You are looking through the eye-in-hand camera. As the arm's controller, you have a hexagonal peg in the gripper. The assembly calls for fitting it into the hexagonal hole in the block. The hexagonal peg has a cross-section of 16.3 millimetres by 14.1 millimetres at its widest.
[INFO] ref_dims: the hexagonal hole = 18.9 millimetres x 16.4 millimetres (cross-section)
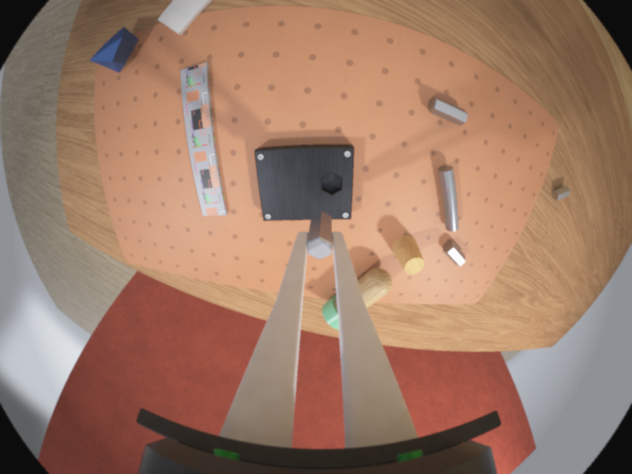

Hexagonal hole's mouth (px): (331, 184)
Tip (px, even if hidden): (321, 221)
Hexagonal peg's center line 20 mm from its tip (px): (320, 236)
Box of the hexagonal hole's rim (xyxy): [321, 173, 342, 194]
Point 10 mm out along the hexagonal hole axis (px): (332, 188)
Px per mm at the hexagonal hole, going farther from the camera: 1.2
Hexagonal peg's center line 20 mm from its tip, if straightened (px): (321, 236)
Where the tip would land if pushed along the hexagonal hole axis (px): (321, 202)
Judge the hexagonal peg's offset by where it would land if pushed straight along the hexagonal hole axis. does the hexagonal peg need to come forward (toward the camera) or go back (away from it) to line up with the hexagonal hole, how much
forward, 15 mm
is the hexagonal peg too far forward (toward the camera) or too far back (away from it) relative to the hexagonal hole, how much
too far back, 15 mm
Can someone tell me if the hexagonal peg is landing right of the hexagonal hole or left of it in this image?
It's landing left of it.
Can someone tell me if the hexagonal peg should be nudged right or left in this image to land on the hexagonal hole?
It should be nudged right.
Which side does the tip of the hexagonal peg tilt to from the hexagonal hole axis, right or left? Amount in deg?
2 degrees right
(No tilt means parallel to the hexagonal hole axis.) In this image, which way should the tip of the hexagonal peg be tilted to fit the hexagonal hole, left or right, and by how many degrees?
Left, 2 degrees
